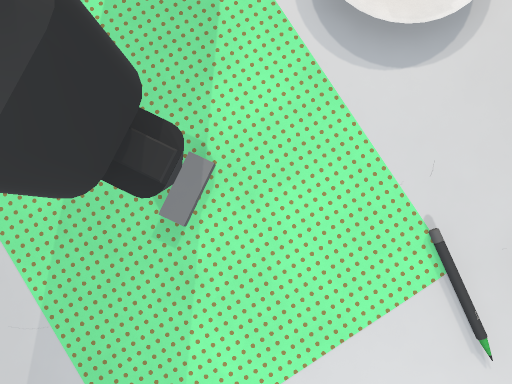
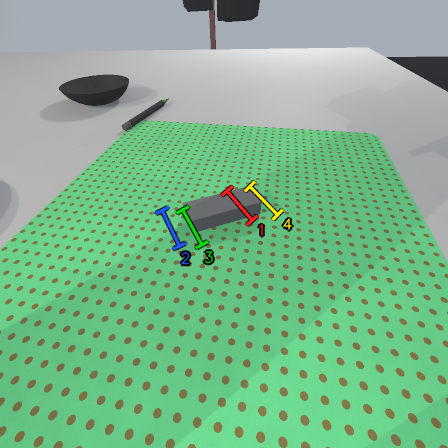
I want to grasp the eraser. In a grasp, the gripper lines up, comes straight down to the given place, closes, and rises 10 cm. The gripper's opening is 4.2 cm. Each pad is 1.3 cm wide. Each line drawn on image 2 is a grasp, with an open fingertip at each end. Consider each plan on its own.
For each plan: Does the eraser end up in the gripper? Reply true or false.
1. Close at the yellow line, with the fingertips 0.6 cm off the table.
false
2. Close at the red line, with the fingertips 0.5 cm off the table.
true
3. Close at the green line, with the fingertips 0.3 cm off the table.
true
